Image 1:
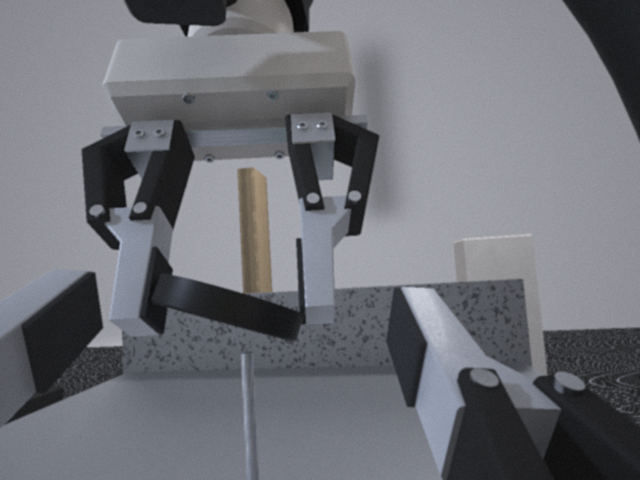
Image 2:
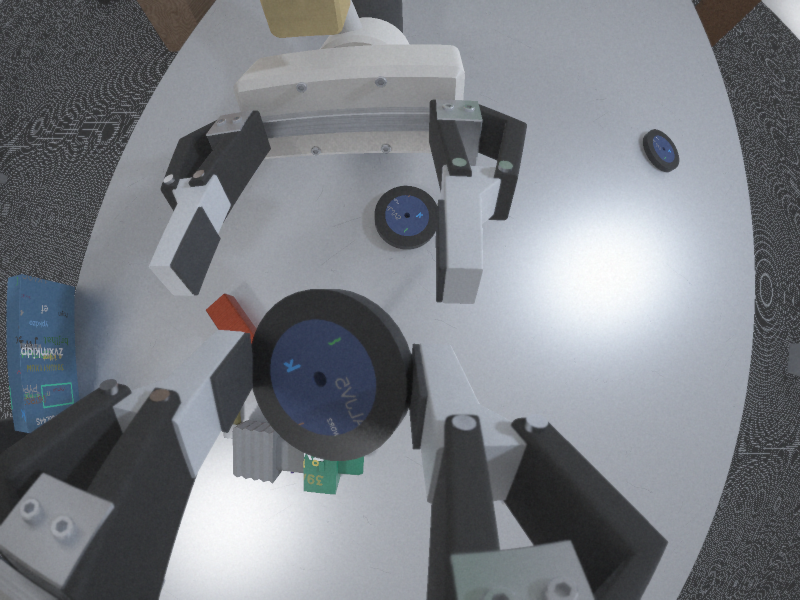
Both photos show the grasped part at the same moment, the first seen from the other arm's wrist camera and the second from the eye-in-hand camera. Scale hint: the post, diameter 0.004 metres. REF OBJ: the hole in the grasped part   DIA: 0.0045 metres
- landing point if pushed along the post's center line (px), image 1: (226, 353)
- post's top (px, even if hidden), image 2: (317, 365)
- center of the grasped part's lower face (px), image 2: (334, 372)
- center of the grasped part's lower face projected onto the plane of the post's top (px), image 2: (337, 369)
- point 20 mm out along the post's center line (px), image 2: (305, 369)

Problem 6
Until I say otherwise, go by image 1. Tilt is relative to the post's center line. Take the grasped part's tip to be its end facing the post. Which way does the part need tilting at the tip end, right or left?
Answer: Right

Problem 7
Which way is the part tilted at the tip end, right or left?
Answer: Left
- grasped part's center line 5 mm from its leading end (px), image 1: (230, 308)
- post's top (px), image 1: (246, 352)
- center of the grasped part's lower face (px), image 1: (225, 322)
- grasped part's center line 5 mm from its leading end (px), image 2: (326, 375)
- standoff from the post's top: 10.0 mm
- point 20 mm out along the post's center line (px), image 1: (244, 291)

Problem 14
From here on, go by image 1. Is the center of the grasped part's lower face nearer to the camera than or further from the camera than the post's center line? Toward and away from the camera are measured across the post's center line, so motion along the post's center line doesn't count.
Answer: further

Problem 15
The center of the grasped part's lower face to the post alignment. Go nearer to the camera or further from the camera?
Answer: nearer

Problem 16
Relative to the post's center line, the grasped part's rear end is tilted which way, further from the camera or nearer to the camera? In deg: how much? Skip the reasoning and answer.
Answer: further, 7°

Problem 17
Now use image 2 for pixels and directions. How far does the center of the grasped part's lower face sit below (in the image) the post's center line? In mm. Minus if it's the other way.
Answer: 1.2

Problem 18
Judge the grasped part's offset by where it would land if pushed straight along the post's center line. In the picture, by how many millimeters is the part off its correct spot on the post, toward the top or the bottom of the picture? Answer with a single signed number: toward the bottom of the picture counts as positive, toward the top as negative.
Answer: +1.2 mm
